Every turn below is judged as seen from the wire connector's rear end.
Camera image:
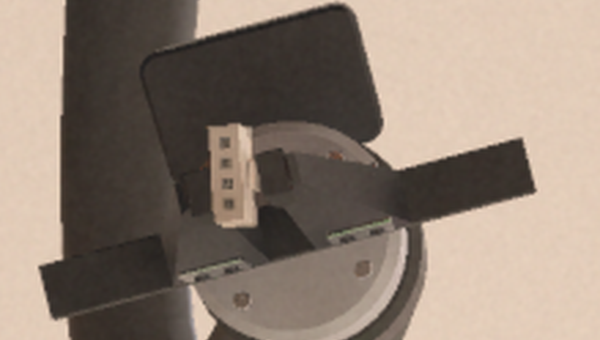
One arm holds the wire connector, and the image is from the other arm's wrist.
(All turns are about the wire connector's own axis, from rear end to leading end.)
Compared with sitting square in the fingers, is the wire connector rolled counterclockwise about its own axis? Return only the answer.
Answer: yes
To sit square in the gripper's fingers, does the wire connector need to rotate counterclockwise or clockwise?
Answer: clockwise
